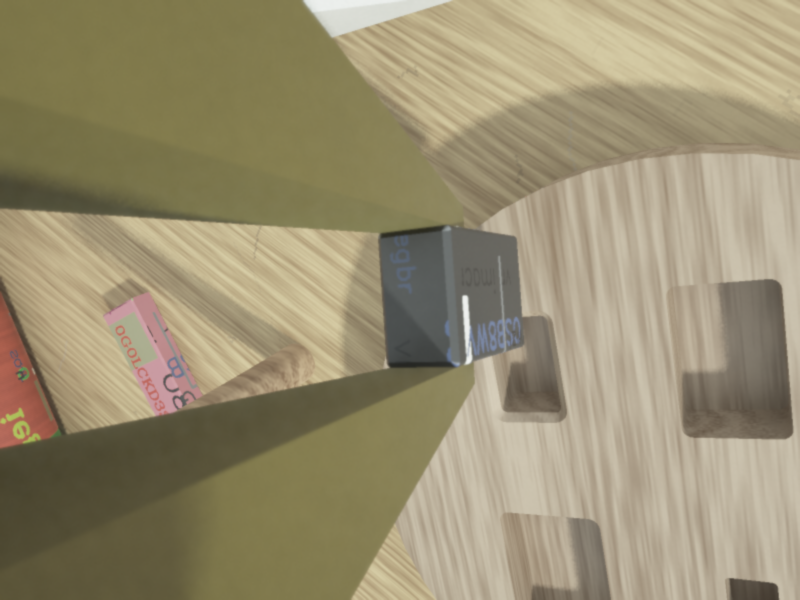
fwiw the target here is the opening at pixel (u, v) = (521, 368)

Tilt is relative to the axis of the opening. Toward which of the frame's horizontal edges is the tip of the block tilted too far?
Toward the bottom edge

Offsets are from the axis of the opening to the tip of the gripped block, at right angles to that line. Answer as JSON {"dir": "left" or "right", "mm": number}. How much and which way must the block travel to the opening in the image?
{"dir": "right", "mm": 3.9}

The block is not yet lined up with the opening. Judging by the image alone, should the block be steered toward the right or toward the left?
Toward the right

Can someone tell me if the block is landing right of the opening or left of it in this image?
It's landing left of it.

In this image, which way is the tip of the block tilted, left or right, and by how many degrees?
Right, 4 degrees

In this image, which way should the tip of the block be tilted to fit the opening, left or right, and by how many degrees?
Left, 4 degrees

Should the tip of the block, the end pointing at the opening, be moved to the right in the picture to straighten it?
No

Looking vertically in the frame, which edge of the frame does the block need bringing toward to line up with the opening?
The bottom edge

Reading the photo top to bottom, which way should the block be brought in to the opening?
Toward the bottom

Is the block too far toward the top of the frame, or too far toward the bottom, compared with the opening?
Too far toward the top
